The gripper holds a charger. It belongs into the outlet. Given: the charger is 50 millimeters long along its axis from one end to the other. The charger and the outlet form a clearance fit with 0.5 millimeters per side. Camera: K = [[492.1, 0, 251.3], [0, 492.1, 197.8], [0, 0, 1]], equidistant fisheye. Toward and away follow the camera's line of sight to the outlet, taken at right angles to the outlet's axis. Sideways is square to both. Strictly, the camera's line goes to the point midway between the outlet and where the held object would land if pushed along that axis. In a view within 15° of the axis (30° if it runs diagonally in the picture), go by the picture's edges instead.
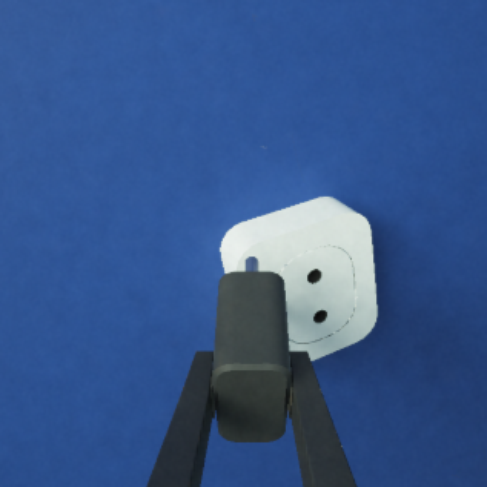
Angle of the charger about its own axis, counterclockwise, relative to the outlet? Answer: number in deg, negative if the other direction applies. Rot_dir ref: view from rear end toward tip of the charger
-9

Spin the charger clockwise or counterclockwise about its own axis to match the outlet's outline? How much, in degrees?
9 degrees counterclockwise

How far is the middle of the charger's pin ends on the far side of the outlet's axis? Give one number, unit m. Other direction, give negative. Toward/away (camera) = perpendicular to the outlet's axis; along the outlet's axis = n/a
-0.0301

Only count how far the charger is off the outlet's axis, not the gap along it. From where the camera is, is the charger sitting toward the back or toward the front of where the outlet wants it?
front

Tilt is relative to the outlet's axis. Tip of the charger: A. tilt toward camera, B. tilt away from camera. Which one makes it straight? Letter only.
B

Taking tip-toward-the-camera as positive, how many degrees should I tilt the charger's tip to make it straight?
-2 degrees

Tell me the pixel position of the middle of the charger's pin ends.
[251, 281]

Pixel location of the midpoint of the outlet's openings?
[317, 297]

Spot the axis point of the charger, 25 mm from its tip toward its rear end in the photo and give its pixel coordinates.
[251, 338]

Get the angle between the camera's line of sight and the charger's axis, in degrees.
44

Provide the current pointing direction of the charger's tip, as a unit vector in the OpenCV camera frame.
[0.00, -0.56, 0.83]

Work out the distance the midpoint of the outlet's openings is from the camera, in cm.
19.0 cm

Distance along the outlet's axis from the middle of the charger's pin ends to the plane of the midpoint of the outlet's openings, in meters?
0.0076 m

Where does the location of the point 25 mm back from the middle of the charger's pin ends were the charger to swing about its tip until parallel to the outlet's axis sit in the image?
[279, 318]

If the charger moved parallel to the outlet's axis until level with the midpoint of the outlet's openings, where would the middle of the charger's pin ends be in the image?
[244, 271]

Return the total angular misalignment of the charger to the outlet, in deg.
25
